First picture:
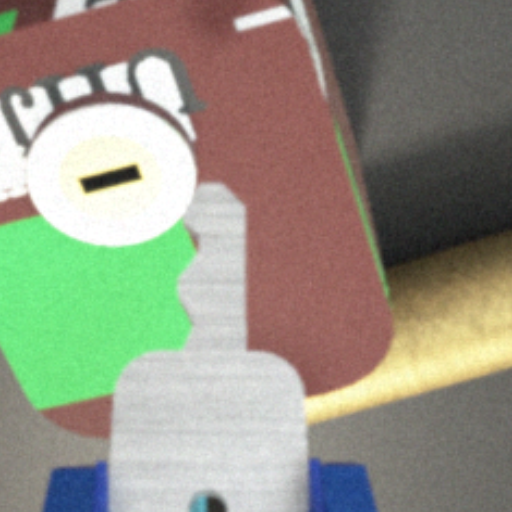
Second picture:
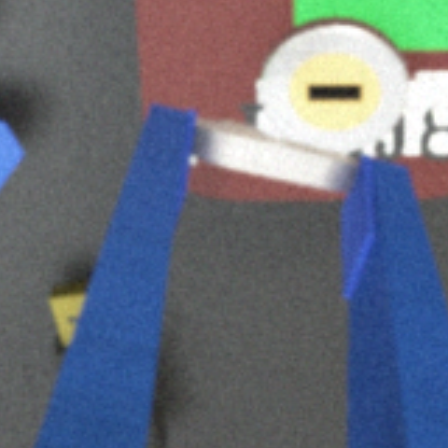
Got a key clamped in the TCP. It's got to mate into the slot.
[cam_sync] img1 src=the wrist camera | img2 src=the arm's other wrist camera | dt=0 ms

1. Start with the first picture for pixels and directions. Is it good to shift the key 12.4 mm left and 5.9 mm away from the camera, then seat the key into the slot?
Not yet. Tilt the key's tail end 30° towards the camera, pivoting on its tip. Twist it 16° counterclockwise, as seen from its tail end. Then make that move, and slide it straight in.

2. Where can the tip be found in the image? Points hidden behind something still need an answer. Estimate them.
(211, 187)

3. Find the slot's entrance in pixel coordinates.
(110, 178)

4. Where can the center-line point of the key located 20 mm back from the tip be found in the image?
(209, 354)

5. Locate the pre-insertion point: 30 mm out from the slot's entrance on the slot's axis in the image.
(91, 345)

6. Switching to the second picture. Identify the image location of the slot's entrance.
(334, 92)

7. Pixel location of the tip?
(239, 132)

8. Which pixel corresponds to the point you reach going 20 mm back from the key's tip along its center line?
(257, 145)

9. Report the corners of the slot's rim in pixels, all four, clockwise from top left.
(306, 84), (363, 84), (362, 101), (306, 101)

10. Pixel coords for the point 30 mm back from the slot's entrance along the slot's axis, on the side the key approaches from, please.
(337, 215)

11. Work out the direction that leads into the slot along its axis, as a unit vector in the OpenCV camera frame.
[-0.03, -0.50, 0.87]

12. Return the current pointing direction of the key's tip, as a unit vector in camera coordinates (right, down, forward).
[-0.20, -0.02, 0.98]

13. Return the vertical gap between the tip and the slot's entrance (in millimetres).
8.9 mm

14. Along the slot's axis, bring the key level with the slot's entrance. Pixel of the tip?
(242, 99)

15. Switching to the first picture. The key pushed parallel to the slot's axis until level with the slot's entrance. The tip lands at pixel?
(210, 145)

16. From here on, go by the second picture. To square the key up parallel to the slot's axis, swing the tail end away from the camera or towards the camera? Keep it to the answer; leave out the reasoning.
Away

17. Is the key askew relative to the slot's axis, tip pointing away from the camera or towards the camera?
Away
